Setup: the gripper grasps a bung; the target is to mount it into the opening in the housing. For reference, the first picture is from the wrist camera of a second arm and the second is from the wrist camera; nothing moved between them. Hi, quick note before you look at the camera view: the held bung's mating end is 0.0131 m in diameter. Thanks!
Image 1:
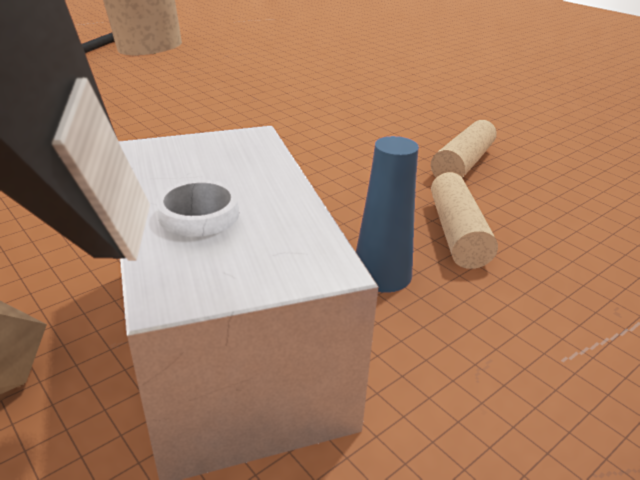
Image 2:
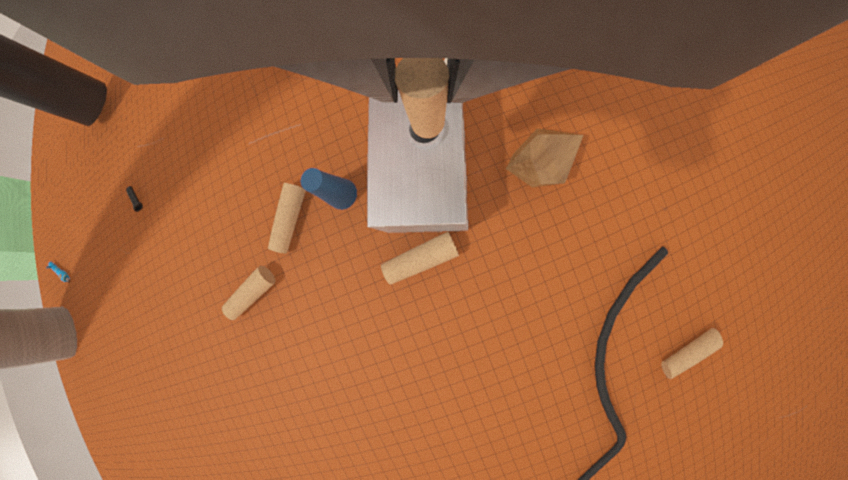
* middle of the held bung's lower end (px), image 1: (150, 46)
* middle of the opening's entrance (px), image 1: (197, 198)
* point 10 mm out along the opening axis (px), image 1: (192, 154)
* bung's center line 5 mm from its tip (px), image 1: (143, 18)
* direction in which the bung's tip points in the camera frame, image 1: [0.07, 0.83, 0.56]
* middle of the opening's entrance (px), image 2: (424, 128)
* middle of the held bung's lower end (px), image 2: (427, 122)
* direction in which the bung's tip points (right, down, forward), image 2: [0.05, 0.01, 1.00]
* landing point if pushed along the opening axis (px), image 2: (436, 146)
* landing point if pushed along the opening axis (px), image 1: (168, 182)
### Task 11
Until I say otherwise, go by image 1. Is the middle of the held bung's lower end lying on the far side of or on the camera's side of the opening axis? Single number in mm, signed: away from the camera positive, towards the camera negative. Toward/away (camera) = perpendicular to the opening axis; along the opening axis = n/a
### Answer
+8
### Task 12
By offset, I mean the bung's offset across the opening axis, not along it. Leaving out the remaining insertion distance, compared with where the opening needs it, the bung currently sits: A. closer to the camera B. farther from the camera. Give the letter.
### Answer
B
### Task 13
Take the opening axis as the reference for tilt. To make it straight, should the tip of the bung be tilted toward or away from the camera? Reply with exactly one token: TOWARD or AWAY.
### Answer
AWAY
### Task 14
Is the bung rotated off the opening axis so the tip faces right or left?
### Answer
right
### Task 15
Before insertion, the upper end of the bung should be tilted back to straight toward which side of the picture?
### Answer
Right
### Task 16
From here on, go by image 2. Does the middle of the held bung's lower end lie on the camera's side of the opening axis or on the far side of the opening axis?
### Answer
camera's side
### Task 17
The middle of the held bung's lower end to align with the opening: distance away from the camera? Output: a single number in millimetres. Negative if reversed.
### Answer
+10
